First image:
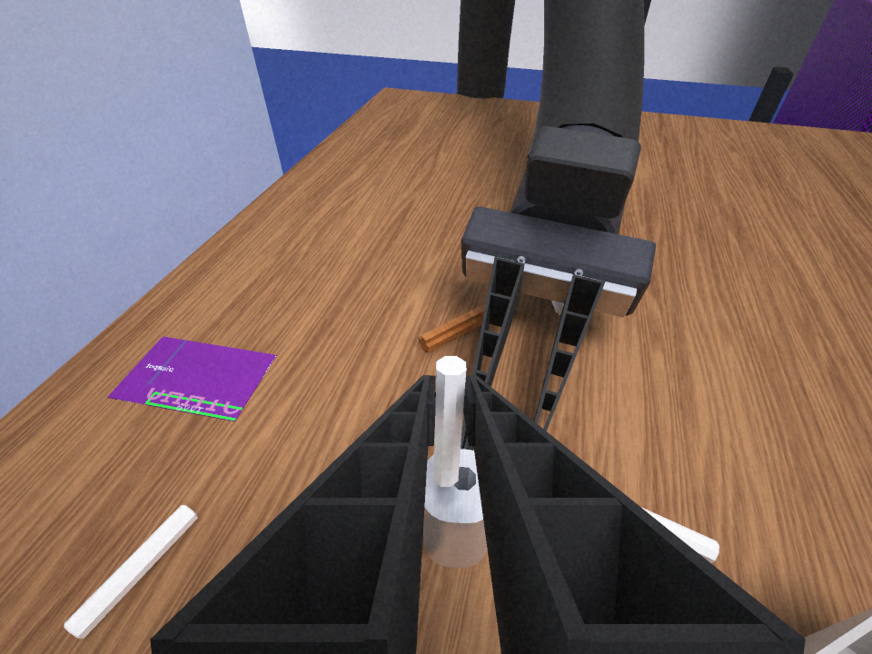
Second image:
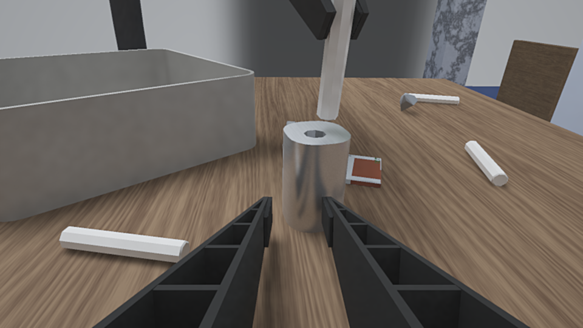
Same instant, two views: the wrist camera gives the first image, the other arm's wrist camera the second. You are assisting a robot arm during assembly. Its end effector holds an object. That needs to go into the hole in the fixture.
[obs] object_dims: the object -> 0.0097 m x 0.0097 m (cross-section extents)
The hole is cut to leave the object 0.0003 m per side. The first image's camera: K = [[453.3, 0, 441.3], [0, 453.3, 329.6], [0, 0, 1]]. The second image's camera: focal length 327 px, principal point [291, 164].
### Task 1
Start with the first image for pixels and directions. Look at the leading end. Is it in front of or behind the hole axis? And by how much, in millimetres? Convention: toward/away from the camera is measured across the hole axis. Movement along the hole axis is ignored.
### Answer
In front, 4.0 mm
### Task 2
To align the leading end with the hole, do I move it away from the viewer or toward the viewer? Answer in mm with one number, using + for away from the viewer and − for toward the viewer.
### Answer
4.0
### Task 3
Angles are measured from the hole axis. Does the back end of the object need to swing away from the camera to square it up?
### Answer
No
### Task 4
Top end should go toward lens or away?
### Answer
toward
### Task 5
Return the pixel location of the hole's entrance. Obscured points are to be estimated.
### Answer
[463, 478]
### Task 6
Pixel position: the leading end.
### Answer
[445, 477]
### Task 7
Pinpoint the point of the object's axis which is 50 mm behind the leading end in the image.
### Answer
[450, 384]
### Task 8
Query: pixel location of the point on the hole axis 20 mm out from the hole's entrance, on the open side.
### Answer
[465, 453]
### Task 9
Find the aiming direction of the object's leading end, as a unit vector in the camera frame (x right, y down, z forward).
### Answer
[-0.03, 0.82, 0.57]
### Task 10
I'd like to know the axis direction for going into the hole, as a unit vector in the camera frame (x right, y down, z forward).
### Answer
[-0.01, 0.72, 0.70]
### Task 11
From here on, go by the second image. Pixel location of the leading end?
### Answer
[327, 116]
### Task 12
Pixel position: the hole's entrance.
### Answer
[314, 133]
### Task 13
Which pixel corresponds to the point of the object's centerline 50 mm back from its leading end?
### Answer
[341, 6]
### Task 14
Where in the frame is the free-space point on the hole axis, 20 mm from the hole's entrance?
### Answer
[317, 93]
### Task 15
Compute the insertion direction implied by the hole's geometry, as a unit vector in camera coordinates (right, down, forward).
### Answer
[-0.02, 0.90, 0.44]
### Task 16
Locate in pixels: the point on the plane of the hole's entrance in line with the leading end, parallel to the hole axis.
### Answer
[326, 130]
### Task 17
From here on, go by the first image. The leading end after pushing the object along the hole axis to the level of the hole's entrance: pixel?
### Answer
[445, 486]
